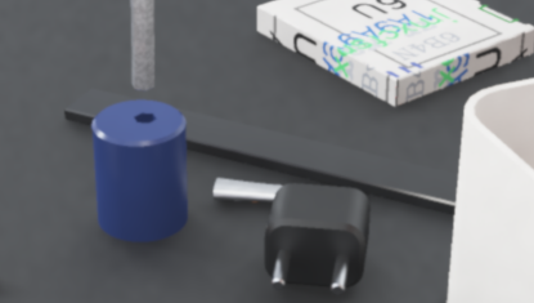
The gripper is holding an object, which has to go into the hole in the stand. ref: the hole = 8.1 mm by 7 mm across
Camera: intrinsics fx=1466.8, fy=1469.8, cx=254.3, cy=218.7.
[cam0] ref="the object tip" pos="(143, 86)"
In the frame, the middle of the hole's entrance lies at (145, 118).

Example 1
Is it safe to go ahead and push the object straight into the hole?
No. Roll the object 4.1° counterclockwise, as seen from its back end. Then push it straight in.
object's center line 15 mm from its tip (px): (142, 46)
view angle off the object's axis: 61.6°
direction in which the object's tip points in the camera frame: [-0.03, 0.83, 0.55]
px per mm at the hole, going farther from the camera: 1.4
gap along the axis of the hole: 12 mm
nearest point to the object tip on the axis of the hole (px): (143, 86)
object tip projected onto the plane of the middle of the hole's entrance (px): (144, 118)
